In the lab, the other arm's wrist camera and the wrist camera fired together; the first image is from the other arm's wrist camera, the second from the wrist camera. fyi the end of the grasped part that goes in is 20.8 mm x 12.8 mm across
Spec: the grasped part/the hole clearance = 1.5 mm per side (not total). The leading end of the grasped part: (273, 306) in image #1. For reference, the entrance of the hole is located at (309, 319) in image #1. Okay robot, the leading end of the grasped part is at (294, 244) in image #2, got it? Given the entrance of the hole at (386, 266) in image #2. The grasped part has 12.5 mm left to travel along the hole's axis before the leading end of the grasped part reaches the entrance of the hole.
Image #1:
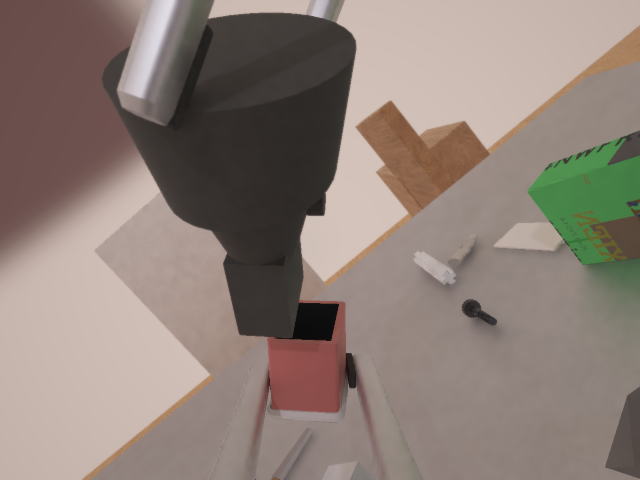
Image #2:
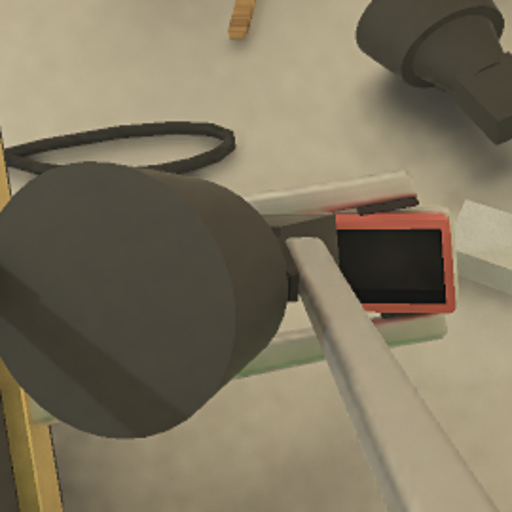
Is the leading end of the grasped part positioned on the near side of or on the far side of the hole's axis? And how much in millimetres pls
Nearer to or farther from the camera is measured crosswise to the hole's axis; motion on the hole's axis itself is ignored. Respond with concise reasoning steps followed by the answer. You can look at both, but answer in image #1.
Leading end at (273, 306), hole at (309, 319)
Gap along the axis ≈ 12.5 mm
Pushed straight in, it lands at (276, 350)
Its miss has a component of 27.9 px to the near side
Scale that way ≈ 1.73 px/mm
Offset = 27.9 / 1.73 = 16.1 mm
Final answer: 16.1 mm to the near side

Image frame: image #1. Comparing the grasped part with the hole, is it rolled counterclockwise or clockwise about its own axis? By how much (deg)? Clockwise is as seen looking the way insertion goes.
1° counterclockwise

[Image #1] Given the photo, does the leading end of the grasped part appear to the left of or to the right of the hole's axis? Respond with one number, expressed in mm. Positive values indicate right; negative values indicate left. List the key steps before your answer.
Leading end at (273, 306), hole at (309, 319)
Gap along the axis ≈ 12.5 mm
Pushed straight in, it lands at (276, 350)
Its miss has a component of 34.0 px left
Scale that way ≈ 3.59 px/mm
Offset = 34.0 / 3.59 = 9.5 mm
Final answer: -9.5

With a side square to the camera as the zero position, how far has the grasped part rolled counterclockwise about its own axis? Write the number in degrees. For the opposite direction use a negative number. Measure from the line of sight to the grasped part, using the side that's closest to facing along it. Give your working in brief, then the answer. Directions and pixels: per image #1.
Across its leading end, its midline runs from (250, 305) to (297, 307)
Square to the camera, that would run from (249, 310) to (297, 302)
So it's rolled about 17° clockwise
Final answer: -17

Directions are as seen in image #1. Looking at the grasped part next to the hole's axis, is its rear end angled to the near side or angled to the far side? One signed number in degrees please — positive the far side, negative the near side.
-21

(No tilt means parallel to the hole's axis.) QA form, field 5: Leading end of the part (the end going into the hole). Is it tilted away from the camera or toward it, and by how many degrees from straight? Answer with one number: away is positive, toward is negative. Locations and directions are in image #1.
21°
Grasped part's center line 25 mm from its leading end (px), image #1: (261, 228)
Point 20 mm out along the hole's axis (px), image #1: (306, 256)
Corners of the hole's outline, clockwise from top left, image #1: (290, 302), (339, 303), (331, 340), (274, 338)
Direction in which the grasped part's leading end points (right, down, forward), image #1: [0.05, 0.78, 0.62]
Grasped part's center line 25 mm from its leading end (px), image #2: (229, 261)
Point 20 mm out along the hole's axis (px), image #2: (382, 279)
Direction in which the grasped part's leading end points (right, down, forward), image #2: [0.62, 0.04, 0.79]
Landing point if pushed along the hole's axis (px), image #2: (301, 238)

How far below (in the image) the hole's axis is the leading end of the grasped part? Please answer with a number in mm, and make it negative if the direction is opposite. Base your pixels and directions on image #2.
-5.3

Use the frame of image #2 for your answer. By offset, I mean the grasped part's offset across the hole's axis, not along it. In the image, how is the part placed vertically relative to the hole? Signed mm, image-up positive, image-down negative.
+5.3 mm
